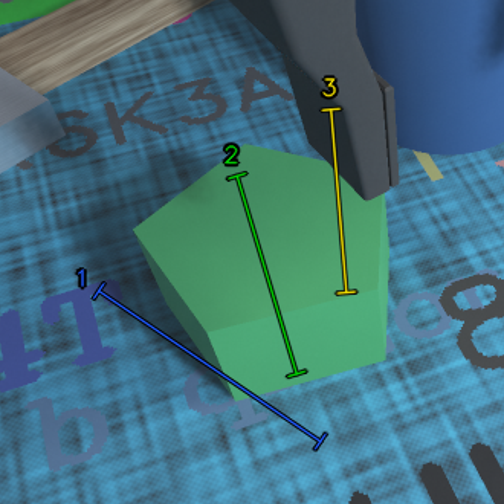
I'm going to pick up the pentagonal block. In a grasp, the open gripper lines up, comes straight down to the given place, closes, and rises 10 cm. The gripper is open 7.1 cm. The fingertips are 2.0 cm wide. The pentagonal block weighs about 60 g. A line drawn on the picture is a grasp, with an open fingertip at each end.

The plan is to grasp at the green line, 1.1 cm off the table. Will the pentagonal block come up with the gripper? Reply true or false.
true
